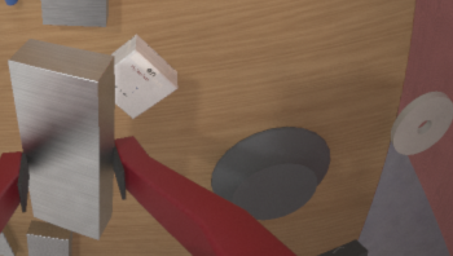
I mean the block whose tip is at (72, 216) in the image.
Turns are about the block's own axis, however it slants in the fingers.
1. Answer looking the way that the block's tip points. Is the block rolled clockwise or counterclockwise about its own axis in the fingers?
clockwise
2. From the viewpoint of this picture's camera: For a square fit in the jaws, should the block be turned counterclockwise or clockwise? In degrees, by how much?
31 degrees counterclockwise
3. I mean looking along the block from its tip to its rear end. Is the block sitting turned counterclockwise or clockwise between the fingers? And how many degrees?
31 degrees counterclockwise
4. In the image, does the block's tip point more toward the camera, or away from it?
away
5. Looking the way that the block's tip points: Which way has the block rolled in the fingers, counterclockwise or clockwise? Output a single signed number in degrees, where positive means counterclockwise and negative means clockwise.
-31
